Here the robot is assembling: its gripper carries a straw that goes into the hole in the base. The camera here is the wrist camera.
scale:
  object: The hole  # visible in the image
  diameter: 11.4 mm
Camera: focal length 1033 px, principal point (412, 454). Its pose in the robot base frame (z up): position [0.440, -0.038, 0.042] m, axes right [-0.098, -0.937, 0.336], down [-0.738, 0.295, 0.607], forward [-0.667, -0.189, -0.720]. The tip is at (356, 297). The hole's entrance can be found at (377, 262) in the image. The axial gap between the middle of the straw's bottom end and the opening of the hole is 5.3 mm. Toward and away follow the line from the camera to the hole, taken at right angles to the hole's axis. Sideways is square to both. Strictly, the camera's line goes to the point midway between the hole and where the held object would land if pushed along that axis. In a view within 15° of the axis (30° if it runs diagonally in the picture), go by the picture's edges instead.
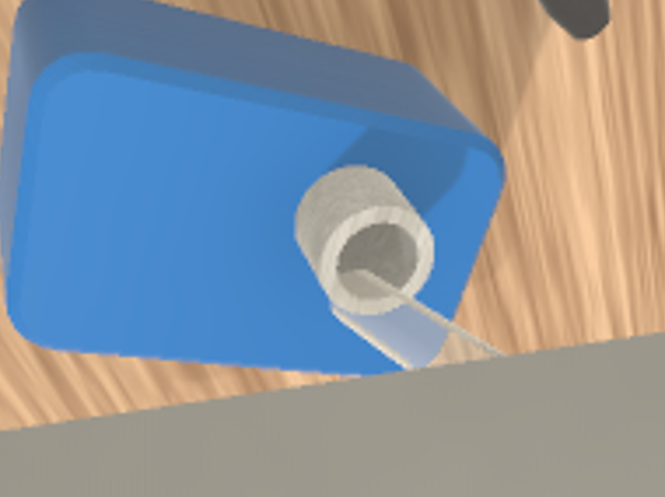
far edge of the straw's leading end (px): (370, 317)
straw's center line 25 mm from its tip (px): (444, 356)
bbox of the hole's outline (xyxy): [337, 222, 418, 300]
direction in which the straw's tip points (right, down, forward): [-0.43, -0.38, 0.82]
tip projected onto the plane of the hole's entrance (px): (344, 277)
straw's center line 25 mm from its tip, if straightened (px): (422, 408)

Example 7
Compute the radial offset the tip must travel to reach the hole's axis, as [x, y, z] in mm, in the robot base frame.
[0.8, -4.9, 0.0]

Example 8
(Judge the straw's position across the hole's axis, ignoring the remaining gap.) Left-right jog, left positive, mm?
-4.8 mm

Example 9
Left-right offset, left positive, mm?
4.8 mm

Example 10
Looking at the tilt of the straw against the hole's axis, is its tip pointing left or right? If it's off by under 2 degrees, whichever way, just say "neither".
left

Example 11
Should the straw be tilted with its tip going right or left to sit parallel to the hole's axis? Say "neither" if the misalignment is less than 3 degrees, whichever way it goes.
right

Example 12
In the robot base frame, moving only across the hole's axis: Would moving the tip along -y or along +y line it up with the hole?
-y

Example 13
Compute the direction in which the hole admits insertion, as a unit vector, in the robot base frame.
[0.00, 0.00, -1.00]

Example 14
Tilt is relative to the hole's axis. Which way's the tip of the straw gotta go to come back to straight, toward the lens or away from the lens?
Toward

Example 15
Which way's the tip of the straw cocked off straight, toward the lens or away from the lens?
Away
